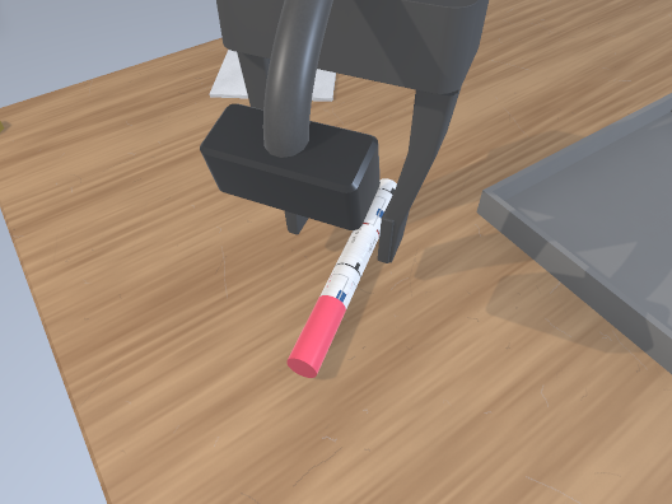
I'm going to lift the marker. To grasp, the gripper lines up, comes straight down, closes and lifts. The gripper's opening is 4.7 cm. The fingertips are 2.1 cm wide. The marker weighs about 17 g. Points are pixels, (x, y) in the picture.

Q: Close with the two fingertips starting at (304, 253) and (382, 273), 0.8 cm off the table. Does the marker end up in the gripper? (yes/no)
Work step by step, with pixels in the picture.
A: Way in: clear.
The fingers overlap it by 0.9 cm from their tips.
Width at the pads: 1.5 cm
Once gripped, the pads press on it head-on.
Weight: about 17 g
Center of mass: (351, 265), 0.0 cm horizontally from the middle of where it's gripped
The pads can hold that.
Answer: yes
